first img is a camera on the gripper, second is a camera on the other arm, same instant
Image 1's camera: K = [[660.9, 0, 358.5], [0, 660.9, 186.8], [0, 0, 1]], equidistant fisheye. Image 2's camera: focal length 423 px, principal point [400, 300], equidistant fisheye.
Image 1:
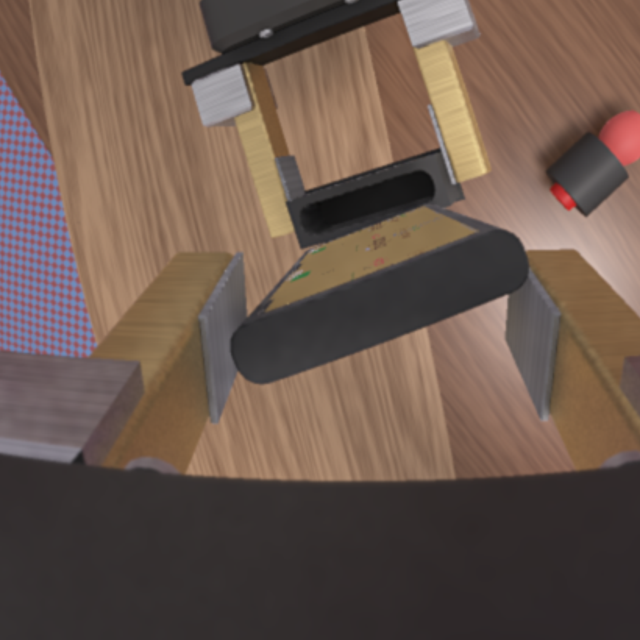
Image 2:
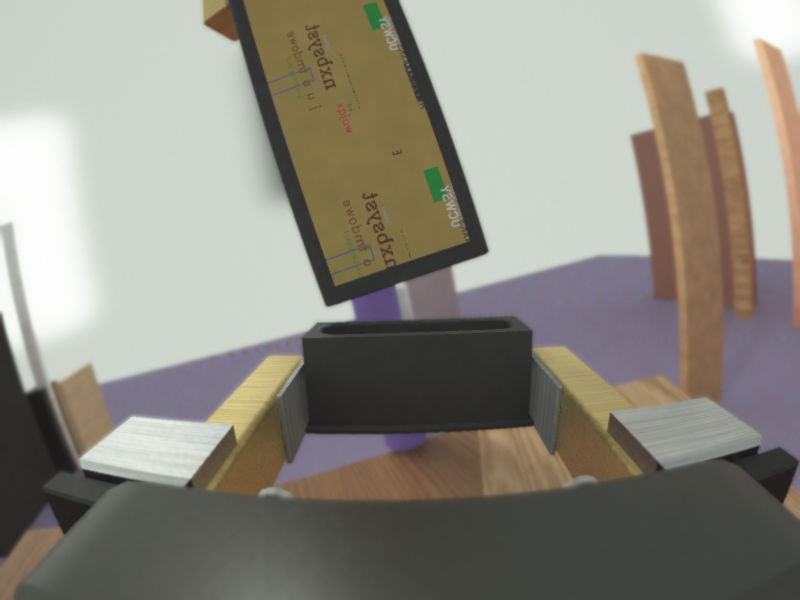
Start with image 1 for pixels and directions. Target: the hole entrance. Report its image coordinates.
[365, 204]

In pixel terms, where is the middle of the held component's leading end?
[373, 241]

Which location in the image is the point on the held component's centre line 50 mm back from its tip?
[374, 259]

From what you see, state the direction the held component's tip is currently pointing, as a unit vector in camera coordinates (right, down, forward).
[0.01, -0.01, 1.00]

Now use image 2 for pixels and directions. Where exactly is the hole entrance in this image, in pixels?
[416, 326]

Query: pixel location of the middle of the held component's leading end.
[407, 278]

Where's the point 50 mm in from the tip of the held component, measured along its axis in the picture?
[350, 111]

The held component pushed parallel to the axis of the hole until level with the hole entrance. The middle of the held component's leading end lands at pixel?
[408, 317]

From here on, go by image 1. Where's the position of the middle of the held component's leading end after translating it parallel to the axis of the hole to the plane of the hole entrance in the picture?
[381, 235]

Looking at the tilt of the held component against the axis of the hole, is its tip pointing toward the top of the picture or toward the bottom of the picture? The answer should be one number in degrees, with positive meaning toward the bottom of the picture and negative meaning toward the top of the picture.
6

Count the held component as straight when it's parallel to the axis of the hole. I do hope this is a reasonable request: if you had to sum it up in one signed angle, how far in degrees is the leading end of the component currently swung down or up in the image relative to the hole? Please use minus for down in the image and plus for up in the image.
-6°

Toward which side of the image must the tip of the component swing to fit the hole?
Right

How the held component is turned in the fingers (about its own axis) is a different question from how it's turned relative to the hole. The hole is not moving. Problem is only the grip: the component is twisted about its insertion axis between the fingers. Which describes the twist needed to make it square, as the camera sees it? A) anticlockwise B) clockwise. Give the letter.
B

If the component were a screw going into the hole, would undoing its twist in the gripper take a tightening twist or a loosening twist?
It would take a tightening twist of 21 degrees.

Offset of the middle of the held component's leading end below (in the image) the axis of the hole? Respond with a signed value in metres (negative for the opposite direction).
0.0106

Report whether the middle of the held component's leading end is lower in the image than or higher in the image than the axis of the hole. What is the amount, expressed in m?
Lower, 0.0106 m

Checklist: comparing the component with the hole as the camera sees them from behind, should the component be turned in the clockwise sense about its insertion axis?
Yes

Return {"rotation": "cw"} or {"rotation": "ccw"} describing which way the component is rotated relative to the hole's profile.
{"rotation": "ccw"}

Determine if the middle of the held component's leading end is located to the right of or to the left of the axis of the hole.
Right

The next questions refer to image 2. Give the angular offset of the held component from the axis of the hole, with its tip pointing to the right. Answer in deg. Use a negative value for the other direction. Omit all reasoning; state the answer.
16
